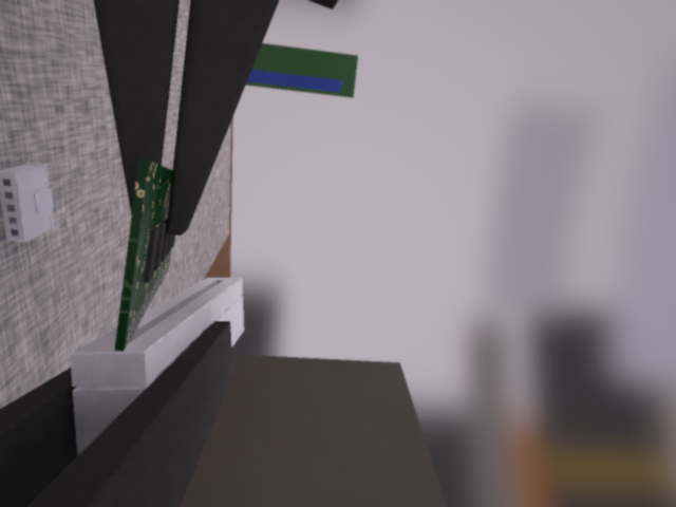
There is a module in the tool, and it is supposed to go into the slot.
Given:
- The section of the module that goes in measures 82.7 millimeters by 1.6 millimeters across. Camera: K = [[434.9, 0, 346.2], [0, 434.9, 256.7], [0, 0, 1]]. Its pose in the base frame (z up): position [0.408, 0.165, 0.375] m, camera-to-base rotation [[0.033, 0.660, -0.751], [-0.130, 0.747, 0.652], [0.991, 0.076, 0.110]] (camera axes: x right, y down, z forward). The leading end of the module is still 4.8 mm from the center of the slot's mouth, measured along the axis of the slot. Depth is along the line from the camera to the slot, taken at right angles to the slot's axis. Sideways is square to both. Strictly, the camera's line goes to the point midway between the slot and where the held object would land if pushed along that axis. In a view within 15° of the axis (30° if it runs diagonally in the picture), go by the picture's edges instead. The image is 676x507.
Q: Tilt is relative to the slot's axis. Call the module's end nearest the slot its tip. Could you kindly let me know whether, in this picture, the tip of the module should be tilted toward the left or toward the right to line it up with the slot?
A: The tip should be tilted toward the right.
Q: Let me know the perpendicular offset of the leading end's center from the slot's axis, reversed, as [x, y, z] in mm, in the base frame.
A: [-13.4, 8.8, 5.2]
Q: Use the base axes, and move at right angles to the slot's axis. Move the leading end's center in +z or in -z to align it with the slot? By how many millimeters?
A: 5.2 mm +z
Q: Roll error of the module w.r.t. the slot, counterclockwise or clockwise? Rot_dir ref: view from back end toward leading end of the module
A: Counterclockwise
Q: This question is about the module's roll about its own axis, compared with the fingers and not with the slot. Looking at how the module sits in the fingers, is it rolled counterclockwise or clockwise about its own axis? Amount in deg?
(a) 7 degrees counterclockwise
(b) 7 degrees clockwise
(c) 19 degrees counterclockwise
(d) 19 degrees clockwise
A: b
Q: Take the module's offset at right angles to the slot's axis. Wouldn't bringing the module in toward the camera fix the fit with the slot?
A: No
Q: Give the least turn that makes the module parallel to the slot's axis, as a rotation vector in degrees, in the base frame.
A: [9, -6, -1]
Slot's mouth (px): [186, 301]
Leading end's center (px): [150, 297]
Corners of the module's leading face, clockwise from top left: [163, 270], [168, 271], [125, 348], [116, 347]
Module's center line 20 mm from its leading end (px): [160, 224]
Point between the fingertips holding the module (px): [160, 231]
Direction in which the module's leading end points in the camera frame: [-0.18, 0.98, 0.10]
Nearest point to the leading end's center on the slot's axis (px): [185, 286]
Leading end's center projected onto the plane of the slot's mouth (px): [151, 314]
